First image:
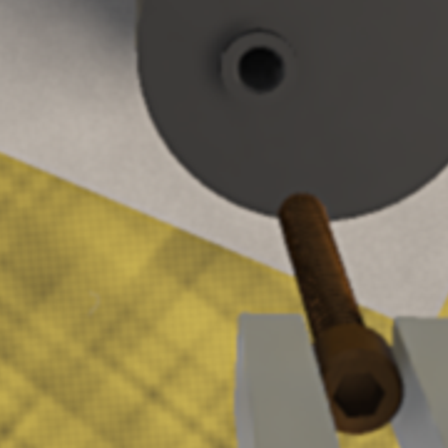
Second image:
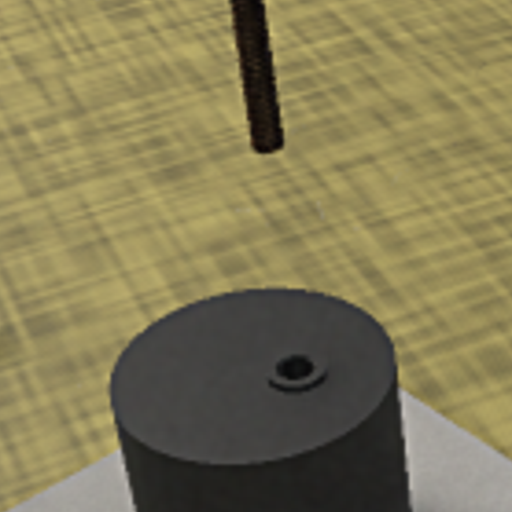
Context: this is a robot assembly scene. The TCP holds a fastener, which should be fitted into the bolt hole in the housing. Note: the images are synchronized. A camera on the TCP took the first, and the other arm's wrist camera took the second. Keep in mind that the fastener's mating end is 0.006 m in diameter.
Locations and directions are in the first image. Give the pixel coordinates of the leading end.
(301, 213)
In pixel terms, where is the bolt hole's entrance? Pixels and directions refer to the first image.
(259, 69)
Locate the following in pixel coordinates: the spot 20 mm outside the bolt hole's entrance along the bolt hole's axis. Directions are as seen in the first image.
(270, 117)
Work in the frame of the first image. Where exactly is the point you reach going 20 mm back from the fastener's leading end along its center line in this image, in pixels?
(325, 289)
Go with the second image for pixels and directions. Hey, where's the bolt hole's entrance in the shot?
(296, 367)
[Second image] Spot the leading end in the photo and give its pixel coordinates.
(268, 146)
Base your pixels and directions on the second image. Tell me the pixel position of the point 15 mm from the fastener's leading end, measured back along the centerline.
(256, 68)
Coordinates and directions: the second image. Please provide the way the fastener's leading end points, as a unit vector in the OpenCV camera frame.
[0.03, 0.83, 0.56]
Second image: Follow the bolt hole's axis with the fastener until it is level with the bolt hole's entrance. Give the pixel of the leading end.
(296, 355)
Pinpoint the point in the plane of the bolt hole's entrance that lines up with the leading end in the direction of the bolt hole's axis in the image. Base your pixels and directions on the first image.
(270, 89)
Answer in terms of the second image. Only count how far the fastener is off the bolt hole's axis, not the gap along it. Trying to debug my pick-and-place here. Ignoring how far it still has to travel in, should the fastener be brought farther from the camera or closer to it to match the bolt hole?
Closer
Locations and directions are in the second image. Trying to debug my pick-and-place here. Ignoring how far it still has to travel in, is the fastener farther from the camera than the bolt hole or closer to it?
Farther
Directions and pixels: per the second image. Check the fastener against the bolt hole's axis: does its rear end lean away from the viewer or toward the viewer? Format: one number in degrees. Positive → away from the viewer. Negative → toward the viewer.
1
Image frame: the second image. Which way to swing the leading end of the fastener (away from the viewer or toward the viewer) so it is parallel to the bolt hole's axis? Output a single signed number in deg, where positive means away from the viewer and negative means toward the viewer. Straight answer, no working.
1
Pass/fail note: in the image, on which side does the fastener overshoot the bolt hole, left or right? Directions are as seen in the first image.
Right
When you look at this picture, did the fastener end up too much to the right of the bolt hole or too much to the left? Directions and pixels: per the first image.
right
